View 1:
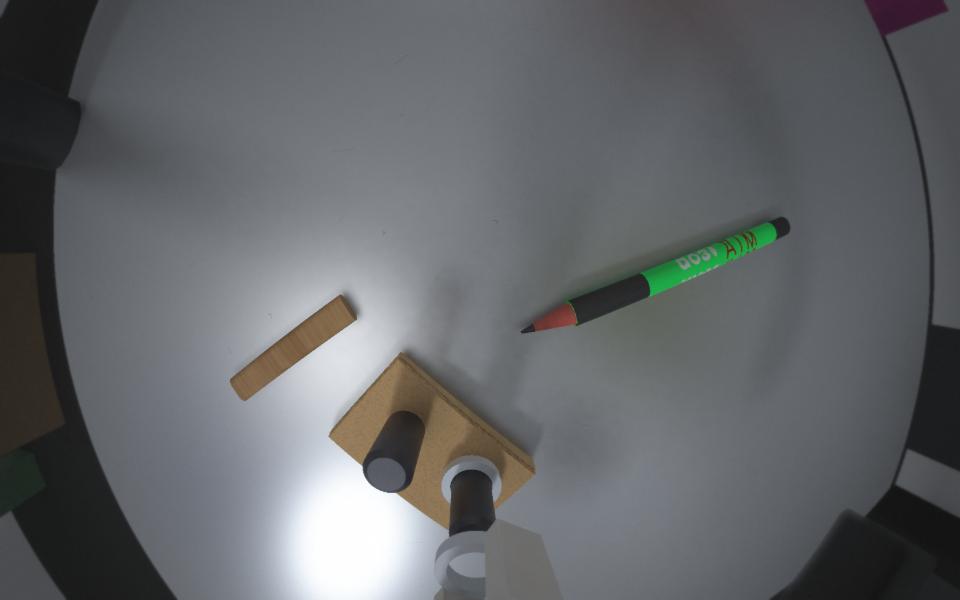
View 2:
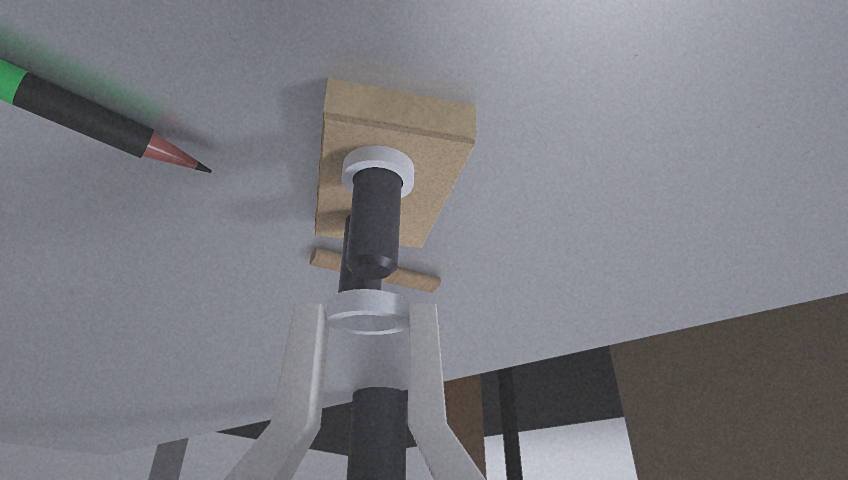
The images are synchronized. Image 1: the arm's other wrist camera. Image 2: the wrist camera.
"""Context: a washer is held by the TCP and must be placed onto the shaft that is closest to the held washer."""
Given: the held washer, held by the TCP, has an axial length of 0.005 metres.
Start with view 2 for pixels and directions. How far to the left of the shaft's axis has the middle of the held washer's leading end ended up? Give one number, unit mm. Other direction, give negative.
-0.1

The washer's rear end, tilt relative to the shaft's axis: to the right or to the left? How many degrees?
right, 1°

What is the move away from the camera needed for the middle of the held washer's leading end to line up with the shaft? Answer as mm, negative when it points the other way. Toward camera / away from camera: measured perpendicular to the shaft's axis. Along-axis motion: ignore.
0.7

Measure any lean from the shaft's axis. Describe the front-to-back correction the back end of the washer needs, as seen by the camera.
Leaning toward the camera

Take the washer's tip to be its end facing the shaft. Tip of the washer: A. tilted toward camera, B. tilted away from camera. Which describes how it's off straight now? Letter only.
A
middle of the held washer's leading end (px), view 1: (476, 559)
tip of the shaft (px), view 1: (473, 537)
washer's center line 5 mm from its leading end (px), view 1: (476, 571)
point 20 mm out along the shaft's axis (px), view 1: (475, 587)
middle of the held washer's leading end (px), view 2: (369, 303)
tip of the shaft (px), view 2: (371, 271)
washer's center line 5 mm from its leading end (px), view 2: (368, 322)
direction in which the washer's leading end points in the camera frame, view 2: [0.00, -0.91, 0.43]
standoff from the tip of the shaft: 9.0 mm
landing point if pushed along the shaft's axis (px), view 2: (371, 270)
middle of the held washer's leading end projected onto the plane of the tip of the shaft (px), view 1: (475, 538)

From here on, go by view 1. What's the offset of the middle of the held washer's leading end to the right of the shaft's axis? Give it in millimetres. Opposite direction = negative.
0.5

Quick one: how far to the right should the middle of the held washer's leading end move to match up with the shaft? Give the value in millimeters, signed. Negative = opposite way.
-0.5
